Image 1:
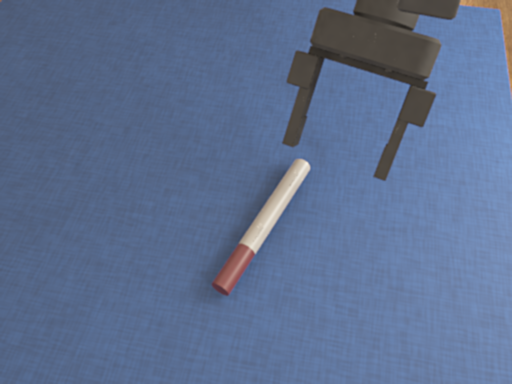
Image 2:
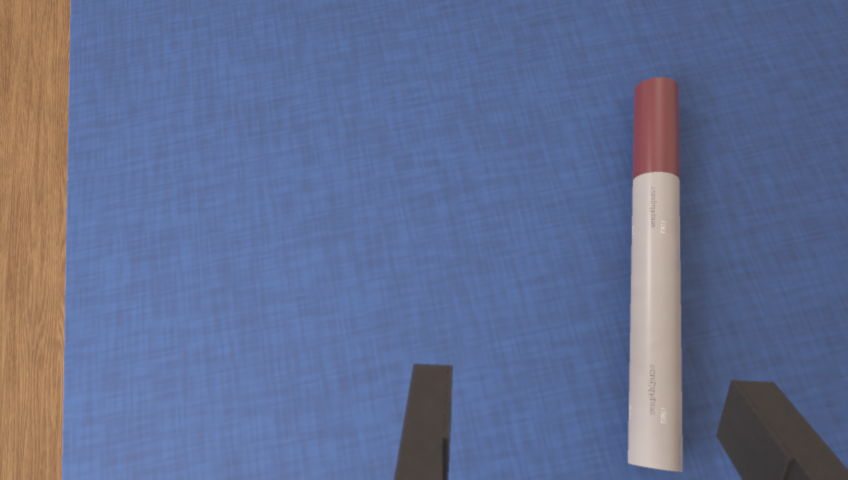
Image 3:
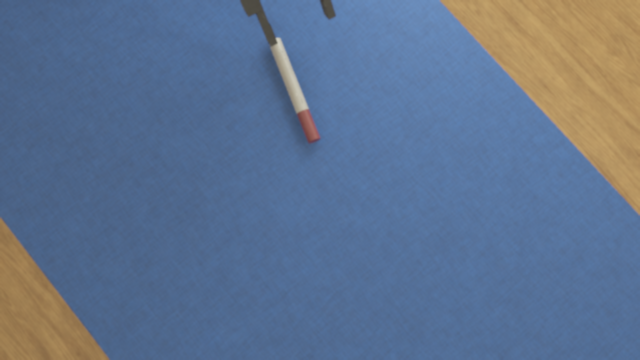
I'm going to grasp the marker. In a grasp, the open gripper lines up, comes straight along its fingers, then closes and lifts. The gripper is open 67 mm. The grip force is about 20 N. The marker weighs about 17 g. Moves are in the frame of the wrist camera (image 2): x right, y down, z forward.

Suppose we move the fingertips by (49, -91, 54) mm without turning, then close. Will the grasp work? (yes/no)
no

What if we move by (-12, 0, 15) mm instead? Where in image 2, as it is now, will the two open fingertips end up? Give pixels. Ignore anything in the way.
(407, 377) and (648, 390)

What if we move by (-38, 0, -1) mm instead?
(301, 394) and (569, 409)

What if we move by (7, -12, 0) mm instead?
(477, 345) and (749, 358)

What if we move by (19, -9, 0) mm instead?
(525, 357) and (798, 371)

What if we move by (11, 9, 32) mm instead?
(481, 391) and (700, 403)
